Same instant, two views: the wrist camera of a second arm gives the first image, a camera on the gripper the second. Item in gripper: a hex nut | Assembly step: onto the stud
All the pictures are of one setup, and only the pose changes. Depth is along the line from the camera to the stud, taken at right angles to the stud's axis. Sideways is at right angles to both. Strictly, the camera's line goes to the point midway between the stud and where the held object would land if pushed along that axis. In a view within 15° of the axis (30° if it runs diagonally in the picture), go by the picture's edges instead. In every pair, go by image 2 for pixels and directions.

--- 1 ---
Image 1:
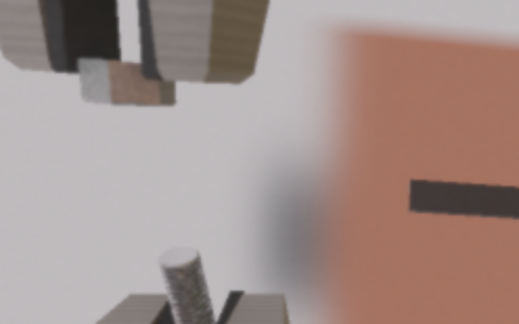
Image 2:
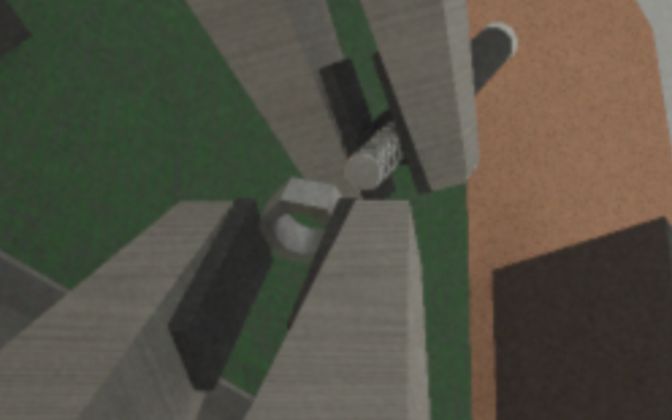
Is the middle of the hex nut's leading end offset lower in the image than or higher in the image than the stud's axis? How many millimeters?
higher, 2 mm
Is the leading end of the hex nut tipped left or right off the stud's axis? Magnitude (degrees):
left, 1°
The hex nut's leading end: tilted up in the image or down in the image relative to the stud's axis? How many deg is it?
up, 19°

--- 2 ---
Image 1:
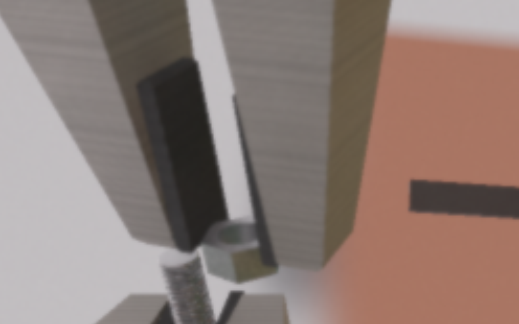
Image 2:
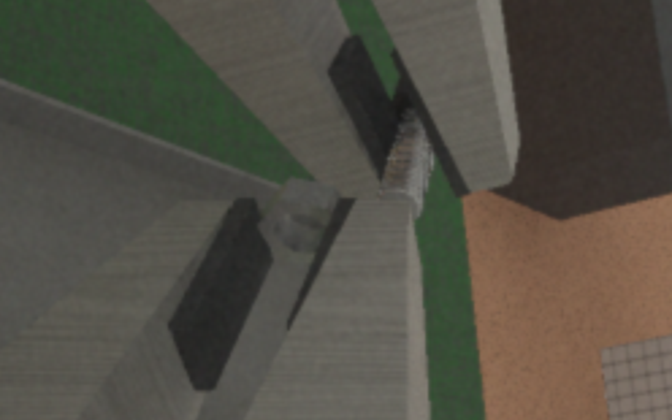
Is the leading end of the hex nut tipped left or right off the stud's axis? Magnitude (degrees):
0°
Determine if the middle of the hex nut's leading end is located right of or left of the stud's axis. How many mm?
left, 10 mm
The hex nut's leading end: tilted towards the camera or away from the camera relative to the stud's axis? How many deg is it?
0°

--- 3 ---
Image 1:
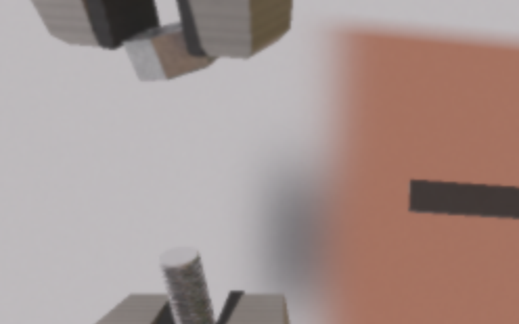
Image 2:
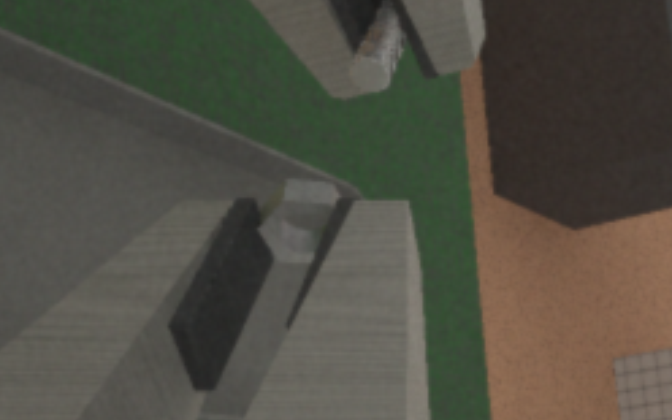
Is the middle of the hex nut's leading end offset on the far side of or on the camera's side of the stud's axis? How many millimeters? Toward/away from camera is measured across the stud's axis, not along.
far side, 7 mm
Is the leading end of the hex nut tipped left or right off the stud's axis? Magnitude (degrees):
left, 10°
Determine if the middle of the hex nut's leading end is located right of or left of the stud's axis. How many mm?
0 mm
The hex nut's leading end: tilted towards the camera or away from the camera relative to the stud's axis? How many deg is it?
away, 6°

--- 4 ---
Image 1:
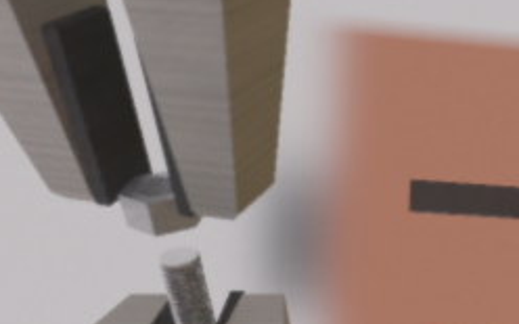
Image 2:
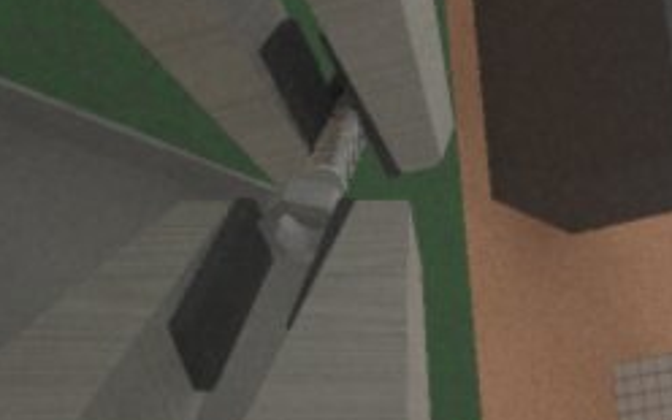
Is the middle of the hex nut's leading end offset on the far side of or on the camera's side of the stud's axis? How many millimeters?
0 mm
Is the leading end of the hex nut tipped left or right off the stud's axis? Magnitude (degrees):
0°
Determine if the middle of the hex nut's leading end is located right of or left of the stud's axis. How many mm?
0 mm
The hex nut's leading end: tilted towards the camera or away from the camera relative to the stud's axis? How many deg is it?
0°

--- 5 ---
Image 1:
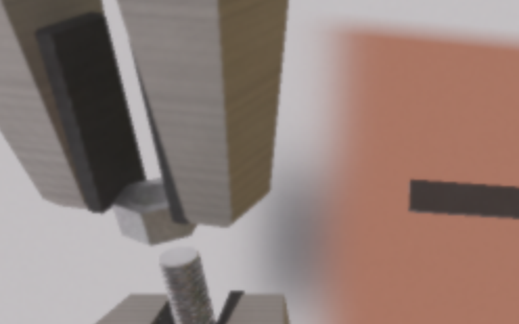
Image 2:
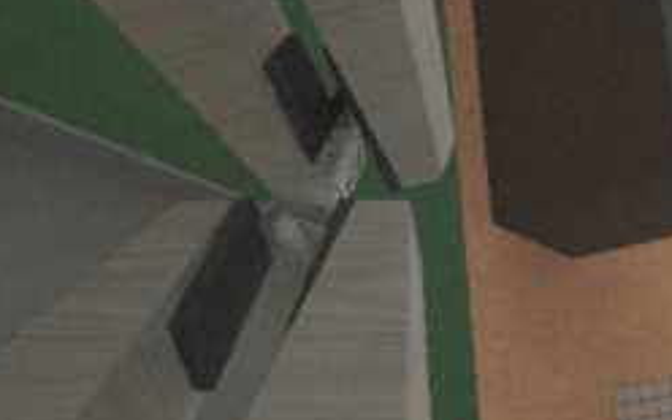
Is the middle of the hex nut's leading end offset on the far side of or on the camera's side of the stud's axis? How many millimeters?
camera's side, 1 mm
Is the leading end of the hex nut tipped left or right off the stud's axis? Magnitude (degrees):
right, 1°
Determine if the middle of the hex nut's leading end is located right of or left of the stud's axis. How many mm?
left, 1 mm
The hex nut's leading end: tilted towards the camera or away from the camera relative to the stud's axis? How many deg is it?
away, 2°

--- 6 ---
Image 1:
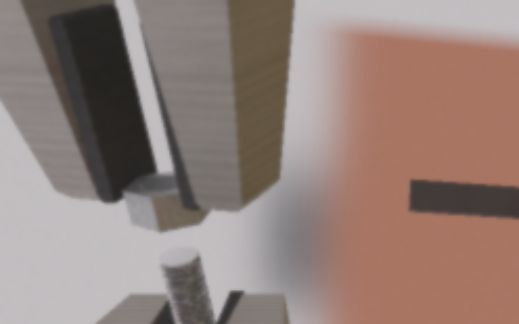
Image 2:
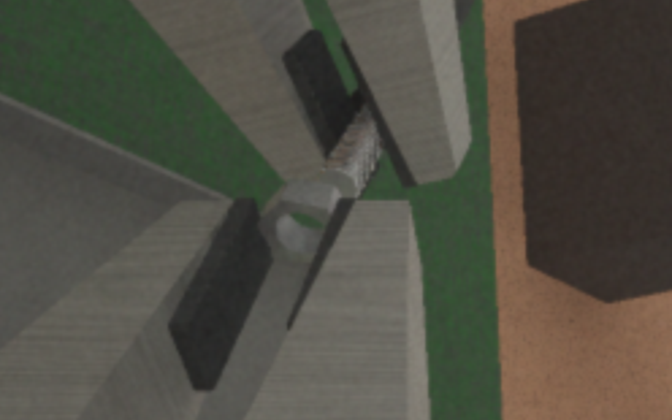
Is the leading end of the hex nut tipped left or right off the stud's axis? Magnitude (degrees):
left, 4°
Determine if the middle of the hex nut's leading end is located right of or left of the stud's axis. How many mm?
left, 1 mm
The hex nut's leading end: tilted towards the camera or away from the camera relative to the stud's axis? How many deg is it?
towards, 2°
